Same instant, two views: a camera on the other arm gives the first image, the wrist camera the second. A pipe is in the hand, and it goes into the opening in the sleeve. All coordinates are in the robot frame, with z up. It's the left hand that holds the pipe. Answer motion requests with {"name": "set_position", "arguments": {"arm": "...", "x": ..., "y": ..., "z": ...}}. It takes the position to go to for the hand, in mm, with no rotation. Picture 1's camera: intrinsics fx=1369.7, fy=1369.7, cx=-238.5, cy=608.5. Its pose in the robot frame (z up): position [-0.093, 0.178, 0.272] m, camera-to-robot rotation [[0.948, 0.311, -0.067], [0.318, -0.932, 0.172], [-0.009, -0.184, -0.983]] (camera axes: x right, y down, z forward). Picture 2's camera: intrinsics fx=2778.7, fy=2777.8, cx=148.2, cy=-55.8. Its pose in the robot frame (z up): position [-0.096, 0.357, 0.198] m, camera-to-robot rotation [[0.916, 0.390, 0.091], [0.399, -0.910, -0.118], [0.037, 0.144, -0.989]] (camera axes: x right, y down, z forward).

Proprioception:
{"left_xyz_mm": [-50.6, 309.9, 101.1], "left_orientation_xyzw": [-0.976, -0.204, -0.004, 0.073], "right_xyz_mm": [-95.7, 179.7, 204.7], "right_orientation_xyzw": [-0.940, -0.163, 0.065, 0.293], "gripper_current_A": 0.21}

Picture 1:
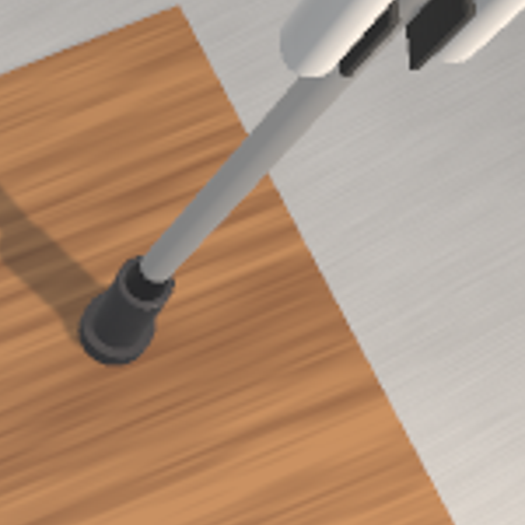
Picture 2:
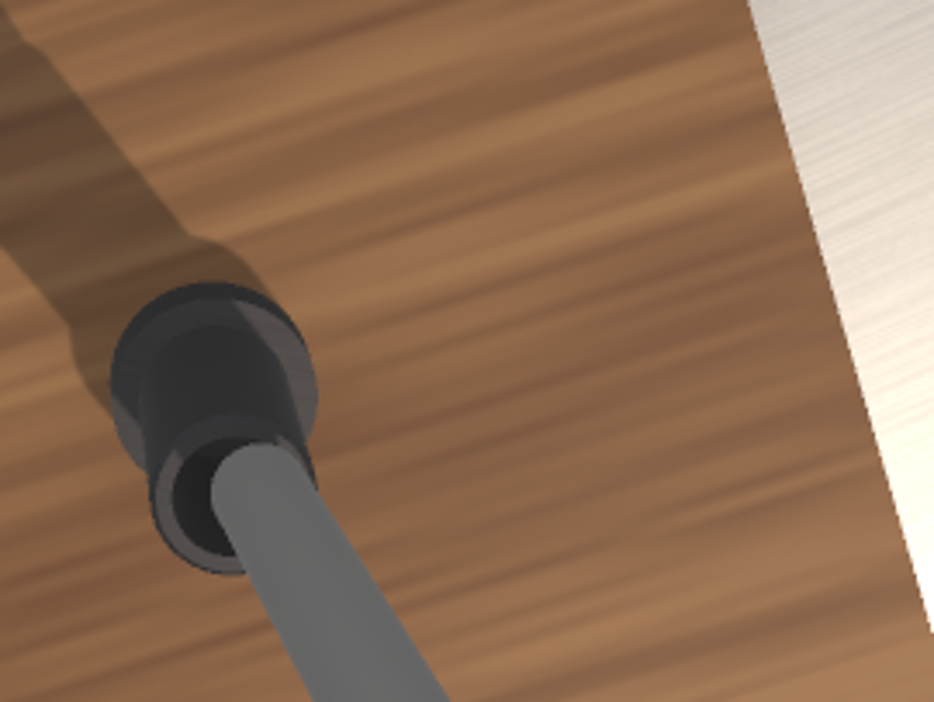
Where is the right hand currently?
[-95.7, 179.7, 204.7]
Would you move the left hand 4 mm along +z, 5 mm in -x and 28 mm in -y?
{"name": "set_position", "arguments": {"arm": "left", "x": -55.6, "y": 281.9, "z": 105.1}}
